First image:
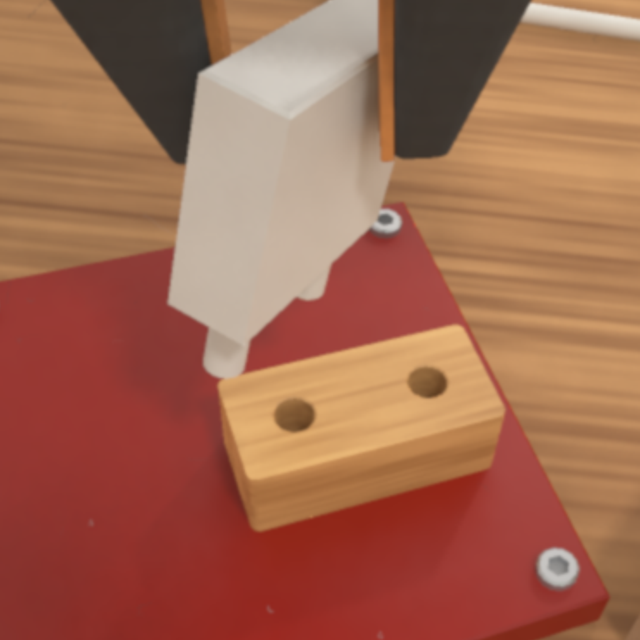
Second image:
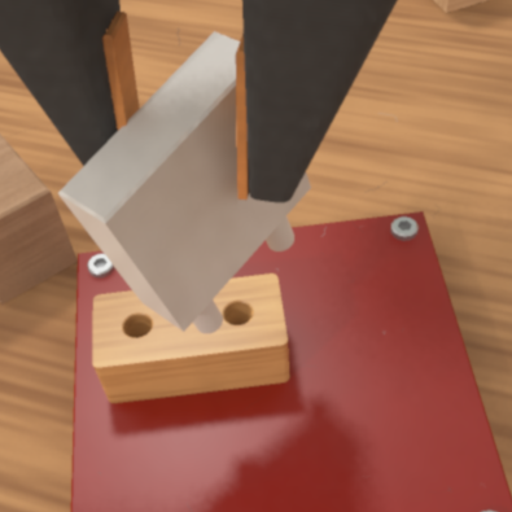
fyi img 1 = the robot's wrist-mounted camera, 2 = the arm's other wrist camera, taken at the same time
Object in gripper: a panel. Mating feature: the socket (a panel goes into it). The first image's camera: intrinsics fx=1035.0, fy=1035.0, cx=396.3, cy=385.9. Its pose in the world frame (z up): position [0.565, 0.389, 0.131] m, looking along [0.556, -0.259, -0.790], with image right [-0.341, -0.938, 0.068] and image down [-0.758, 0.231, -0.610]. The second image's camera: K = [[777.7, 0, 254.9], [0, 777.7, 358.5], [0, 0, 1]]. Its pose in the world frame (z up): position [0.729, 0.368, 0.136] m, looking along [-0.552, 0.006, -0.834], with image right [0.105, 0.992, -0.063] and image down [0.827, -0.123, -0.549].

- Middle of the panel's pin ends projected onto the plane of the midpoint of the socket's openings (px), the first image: [269, 394]

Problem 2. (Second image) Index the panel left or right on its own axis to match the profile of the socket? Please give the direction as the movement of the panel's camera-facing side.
Left
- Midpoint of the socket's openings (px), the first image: [362, 397]

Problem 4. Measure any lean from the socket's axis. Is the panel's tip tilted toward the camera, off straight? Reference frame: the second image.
No.
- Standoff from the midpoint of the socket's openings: 13.6 mm

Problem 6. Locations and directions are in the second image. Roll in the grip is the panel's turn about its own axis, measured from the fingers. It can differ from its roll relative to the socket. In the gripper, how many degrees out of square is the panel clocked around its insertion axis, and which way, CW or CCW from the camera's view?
29.9° CW
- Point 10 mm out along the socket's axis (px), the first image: [365, 349]
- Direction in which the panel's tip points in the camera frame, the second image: [0.27, 0.45, 0.85]
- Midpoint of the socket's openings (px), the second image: [187, 319]
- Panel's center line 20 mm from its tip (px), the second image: [208, 208]
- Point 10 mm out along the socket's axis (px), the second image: [180, 285]

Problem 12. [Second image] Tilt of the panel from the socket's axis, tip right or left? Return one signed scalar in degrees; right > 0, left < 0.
12.9

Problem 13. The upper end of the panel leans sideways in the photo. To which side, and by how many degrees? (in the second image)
Left, 12.9°
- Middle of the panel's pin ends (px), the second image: [246, 282]

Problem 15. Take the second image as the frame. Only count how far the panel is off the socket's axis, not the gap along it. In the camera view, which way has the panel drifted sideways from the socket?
To the right

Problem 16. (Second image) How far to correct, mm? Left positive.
11.3 mm

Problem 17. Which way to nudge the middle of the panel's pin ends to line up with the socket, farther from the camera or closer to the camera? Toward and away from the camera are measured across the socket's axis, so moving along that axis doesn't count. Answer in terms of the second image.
Farther

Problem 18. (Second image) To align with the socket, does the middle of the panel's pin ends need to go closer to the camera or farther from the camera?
Farther
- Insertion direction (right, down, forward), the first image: [-0.07, 0.61, 0.79]
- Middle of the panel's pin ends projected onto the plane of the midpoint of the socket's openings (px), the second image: [252, 329]
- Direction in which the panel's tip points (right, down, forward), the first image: [-0.25, 0.70, 0.67]
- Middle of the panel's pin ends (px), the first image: [266, 327]

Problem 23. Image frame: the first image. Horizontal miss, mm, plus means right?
-12.2 mm
